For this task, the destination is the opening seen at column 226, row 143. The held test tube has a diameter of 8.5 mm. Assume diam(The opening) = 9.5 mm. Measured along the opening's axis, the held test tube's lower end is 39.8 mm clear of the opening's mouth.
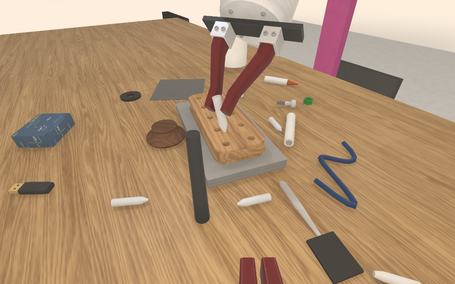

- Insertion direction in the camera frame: [0.01, 0.80, 0.59]
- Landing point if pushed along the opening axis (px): (225, 160)
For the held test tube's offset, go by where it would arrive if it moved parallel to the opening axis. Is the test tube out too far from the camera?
No
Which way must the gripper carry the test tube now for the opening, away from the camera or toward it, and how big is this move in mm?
Away from the camera, 32.1 mm.
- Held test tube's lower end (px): (225, 131)
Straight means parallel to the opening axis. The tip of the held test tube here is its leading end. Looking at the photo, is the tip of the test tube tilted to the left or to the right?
To the right.
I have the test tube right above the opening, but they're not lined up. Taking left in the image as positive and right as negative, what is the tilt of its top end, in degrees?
12°
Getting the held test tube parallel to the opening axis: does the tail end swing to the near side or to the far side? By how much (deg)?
Near side, 8°
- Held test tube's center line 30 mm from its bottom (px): (218, 104)
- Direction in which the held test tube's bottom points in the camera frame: [0.21, 0.86, 0.47]
